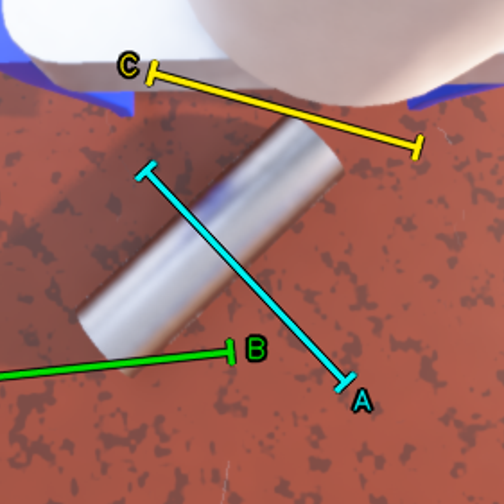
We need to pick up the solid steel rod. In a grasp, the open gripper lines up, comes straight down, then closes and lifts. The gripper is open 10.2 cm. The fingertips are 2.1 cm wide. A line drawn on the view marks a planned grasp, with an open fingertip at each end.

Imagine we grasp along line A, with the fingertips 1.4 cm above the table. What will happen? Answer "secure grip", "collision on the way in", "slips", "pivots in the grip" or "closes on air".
secure grip
